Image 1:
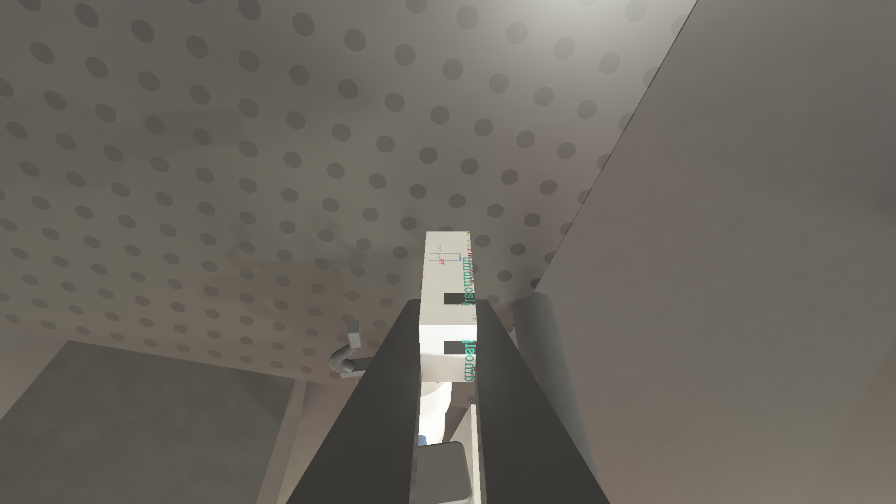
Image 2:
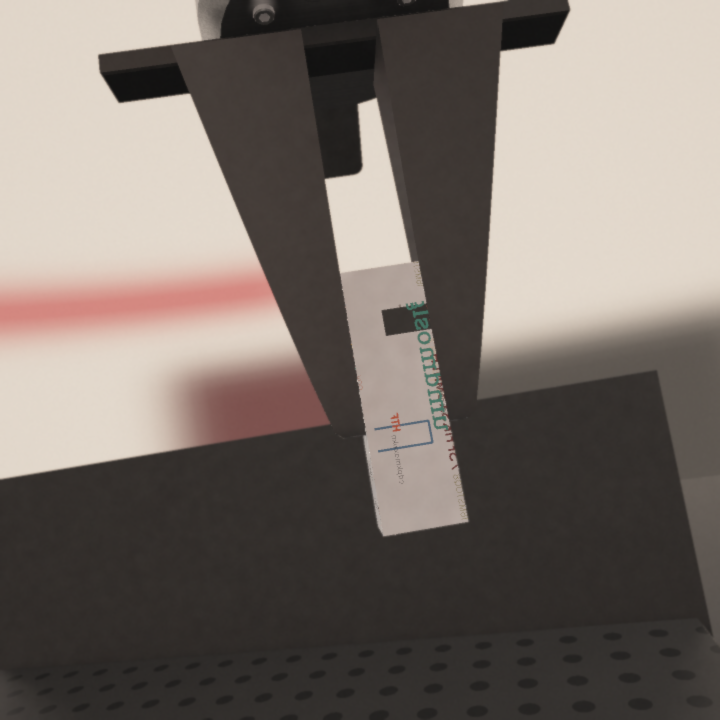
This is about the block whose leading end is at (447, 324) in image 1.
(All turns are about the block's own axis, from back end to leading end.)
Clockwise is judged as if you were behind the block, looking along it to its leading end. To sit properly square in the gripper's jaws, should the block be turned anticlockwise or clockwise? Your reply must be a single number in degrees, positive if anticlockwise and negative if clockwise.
0

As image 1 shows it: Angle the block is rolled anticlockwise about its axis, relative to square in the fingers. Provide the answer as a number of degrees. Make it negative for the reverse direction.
0

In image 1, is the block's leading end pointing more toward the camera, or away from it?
away
